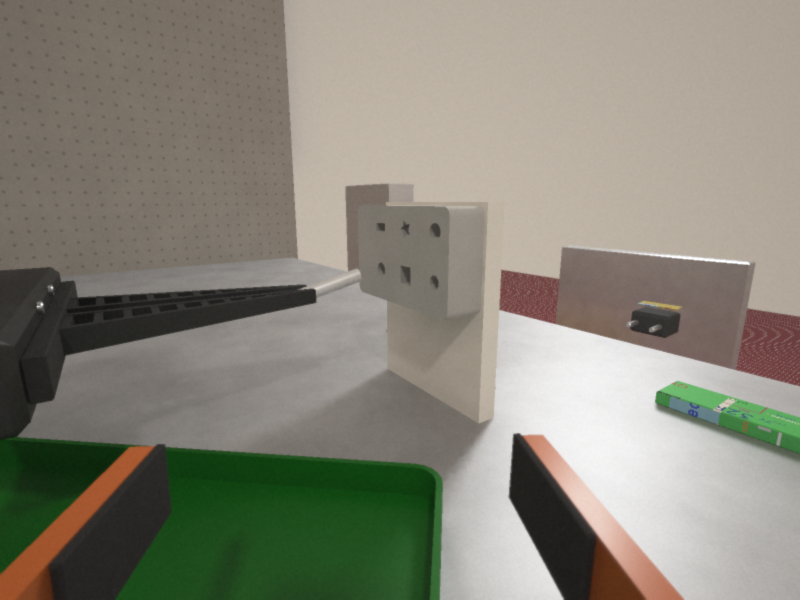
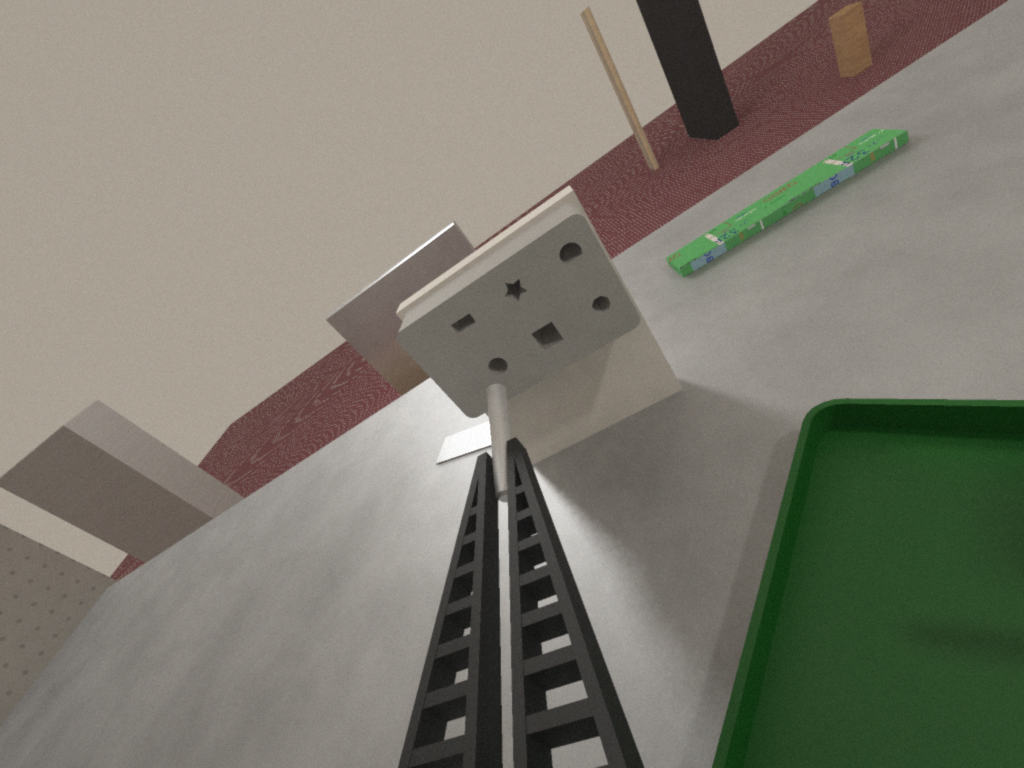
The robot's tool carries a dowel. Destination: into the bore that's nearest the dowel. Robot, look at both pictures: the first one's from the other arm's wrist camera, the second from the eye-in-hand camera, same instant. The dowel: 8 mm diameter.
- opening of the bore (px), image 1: (381, 269)
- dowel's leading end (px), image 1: (360, 274)
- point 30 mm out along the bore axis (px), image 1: (334, 274)
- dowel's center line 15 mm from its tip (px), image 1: (336, 283)
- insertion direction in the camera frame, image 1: [0.84, -0.13, 0.54]
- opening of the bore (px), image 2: (497, 366)
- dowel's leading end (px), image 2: (495, 388)
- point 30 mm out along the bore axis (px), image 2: (498, 407)
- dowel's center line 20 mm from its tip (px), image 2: (500, 427)
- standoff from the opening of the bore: 12.6 mm
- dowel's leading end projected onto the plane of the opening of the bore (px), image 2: (495, 372)
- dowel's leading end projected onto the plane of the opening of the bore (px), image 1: (379, 272)
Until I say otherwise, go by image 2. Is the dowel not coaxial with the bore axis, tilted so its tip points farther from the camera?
no
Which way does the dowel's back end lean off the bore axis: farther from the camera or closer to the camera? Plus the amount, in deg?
14.7° farther
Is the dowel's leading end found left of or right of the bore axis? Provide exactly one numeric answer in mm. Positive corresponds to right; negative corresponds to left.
-0.9
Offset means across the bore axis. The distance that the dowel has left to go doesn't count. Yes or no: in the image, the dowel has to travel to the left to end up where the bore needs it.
No
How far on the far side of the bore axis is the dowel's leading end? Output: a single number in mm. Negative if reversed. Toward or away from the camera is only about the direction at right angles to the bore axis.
3.0
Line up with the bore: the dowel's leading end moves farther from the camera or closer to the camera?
closer
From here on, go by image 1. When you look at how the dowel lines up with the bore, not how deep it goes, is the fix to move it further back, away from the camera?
No
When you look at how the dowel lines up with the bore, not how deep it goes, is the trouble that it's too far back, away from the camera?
Yes
